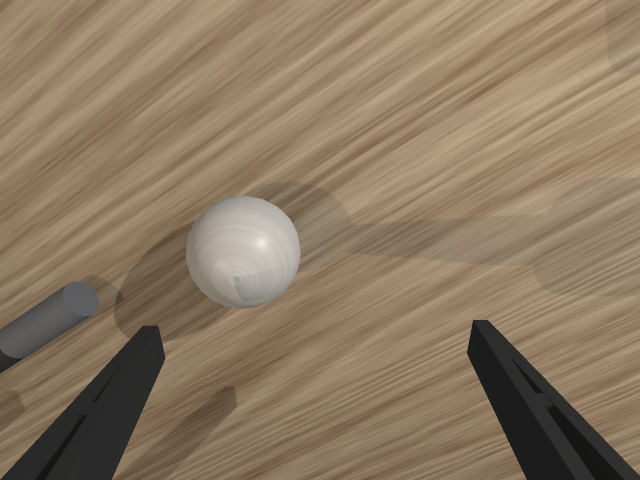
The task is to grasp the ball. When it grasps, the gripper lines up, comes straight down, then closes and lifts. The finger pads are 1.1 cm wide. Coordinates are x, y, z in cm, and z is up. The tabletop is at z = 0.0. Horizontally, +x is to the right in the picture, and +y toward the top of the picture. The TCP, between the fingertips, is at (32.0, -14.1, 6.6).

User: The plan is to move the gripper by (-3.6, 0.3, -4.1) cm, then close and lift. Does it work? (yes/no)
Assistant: yes
